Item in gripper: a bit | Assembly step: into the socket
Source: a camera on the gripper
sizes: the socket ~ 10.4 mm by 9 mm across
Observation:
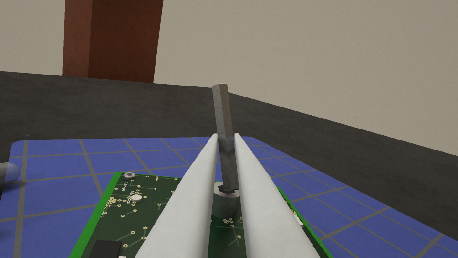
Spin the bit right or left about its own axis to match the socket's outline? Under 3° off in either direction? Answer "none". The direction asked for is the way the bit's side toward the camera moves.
Right
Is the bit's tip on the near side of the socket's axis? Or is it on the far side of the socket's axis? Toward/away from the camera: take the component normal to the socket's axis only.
Near side
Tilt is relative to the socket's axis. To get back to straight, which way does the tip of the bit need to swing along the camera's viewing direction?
Away from the camera
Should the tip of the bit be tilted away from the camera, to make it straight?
Yes
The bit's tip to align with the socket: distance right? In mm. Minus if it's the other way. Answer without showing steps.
-3
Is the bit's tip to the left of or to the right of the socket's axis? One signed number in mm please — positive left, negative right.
-3
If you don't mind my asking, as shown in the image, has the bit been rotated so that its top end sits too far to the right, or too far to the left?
Its top end sits 19° too far to the left.
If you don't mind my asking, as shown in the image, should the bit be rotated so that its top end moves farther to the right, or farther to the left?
Its top end should move 19° farther to the right.
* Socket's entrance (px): [226, 189]
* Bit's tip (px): [231, 189]
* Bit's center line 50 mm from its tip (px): [221, 98]
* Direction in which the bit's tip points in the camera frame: [0.12, 0.99, -0.11]
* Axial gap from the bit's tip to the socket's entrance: 3 mm
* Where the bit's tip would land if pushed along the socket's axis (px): [230, 194]
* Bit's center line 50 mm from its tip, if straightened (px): [252, 97]
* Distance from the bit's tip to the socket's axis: 5 mm
